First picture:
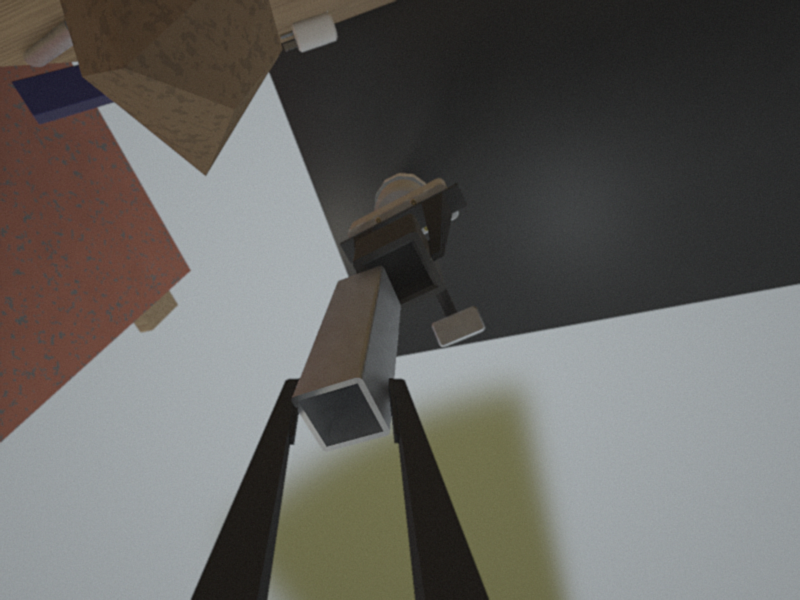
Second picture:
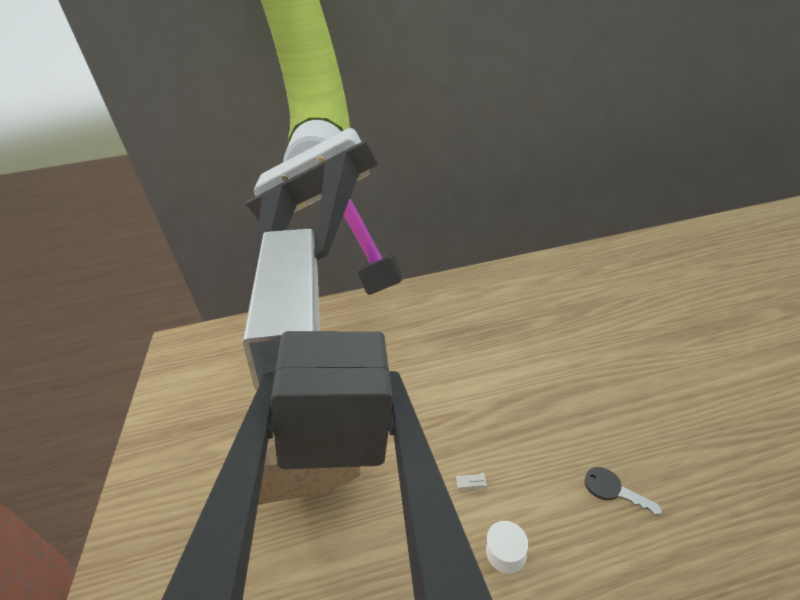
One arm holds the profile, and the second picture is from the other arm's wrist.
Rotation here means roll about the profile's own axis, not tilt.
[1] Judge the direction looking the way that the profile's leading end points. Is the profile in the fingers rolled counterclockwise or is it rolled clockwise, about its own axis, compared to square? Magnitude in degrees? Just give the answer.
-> Counterclockwise, 26°

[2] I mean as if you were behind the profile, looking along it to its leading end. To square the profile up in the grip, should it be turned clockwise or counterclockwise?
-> Clockwise
